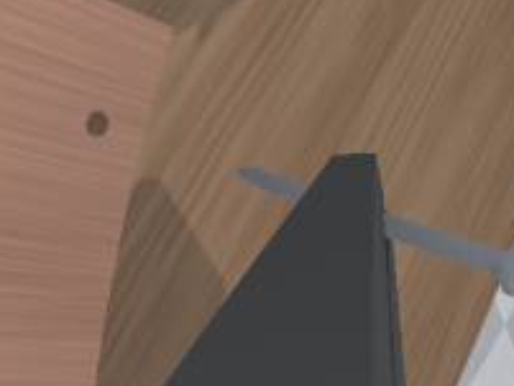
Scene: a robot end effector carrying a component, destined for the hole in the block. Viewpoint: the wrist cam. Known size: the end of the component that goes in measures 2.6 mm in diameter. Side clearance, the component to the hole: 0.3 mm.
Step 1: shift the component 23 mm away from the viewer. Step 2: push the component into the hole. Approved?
No. That move goes the wrong way. Tilt the component's rear end 3° toward the top of the picture and 2° away from the viewer, pivoting on its tip. Move the component 23 mm toward the viewer. Then slide it straight in.
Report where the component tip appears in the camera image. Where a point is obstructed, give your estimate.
(236, 169)
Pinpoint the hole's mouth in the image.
(97, 124)
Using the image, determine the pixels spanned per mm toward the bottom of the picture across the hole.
8.0
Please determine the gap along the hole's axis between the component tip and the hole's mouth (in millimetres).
2 mm
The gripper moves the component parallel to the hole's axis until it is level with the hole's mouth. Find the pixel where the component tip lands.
(228, 166)
